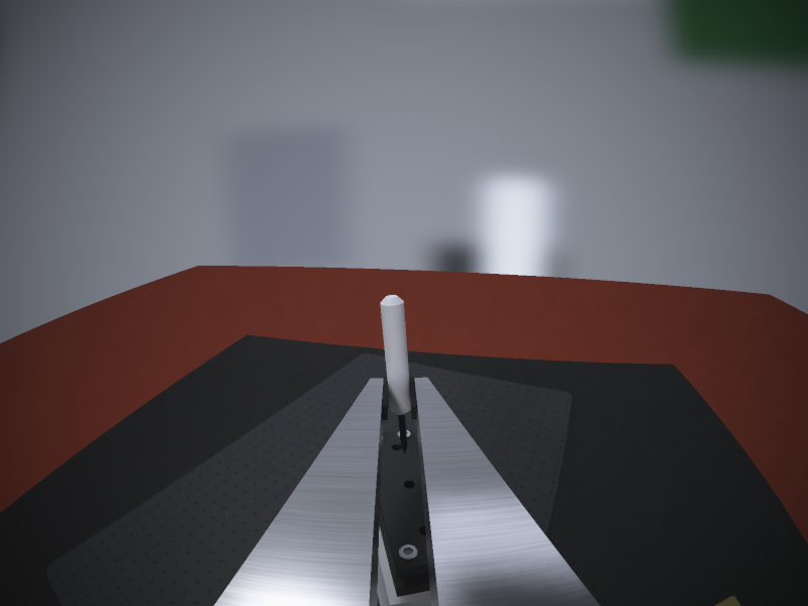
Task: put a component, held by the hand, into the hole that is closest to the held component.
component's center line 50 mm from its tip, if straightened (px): (403, 340)
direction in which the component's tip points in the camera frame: [0.07, 0.95, 0.29]
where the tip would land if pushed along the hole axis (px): (405, 474)

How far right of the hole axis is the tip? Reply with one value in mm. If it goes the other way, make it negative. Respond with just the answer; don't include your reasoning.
-1.7

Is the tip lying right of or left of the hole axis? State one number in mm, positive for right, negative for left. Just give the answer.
-1.7
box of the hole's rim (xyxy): [403, 480, 415, 488]
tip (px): (404, 453)

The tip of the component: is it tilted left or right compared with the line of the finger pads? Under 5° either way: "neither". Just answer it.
neither
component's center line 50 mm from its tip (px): (395, 340)
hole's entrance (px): (409, 484)
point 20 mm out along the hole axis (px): (409, 447)

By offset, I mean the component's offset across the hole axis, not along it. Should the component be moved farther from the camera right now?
No

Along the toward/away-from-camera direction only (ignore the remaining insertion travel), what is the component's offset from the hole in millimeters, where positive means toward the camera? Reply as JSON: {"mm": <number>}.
{"mm": -6.2}
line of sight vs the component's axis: 50°

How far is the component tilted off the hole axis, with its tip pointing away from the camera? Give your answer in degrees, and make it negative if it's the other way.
0
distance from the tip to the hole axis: 6.4 mm
